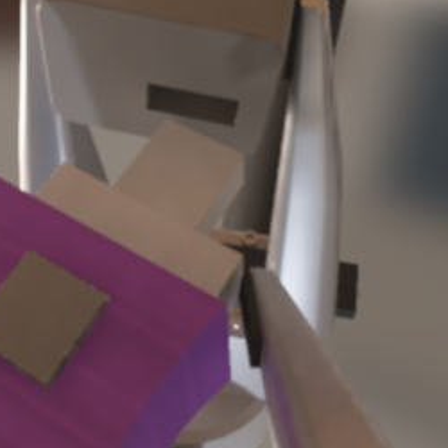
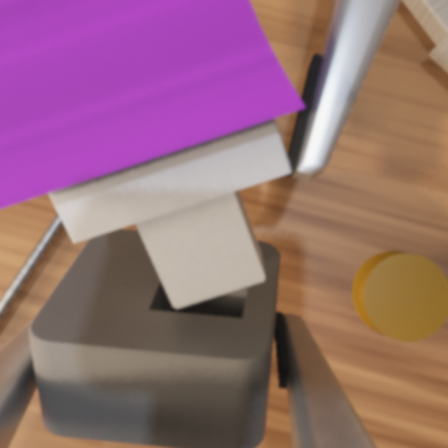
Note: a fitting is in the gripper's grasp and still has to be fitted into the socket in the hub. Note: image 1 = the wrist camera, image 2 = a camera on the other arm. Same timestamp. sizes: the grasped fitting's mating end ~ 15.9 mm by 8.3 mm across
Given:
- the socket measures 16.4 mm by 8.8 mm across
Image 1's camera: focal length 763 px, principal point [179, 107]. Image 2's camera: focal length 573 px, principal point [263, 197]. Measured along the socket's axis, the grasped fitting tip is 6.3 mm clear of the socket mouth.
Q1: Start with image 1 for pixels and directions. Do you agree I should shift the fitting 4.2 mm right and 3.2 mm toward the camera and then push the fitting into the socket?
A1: Not yet. That move goes the wrong way. Tilt the fitting's tail end 20.9 degrees right, pivoting on its tip. Twist it 9.0 degrees clockwise, as seen from its tail end. Shift the fitting 4.2 mm left and 3.2 mm toward the camera. Then guide it straight in.
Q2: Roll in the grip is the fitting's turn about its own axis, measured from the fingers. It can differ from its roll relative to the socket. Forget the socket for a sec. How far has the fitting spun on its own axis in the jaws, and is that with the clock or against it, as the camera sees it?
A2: 8.5 degrees against the clock
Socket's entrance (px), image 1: [191, 105]
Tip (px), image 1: [206, 149]
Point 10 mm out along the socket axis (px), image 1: [180, 153]
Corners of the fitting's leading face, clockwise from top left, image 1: [168, 119], [243, 154], [243, 179], [172, 144]
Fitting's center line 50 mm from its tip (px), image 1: [28, 396]
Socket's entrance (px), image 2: [199, 298]
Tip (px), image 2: [220, 282]
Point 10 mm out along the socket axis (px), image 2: [200, 251]
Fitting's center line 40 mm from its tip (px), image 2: [127, 55]
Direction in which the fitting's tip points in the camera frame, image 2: [0.30, 0.87, 0.38]
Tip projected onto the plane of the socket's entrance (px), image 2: [219, 312]
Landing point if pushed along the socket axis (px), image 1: [212, 119]
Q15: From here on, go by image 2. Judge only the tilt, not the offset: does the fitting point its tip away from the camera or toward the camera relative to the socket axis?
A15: Toward
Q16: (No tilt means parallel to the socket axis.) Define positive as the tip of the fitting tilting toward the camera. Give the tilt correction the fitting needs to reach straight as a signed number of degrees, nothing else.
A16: -4.4
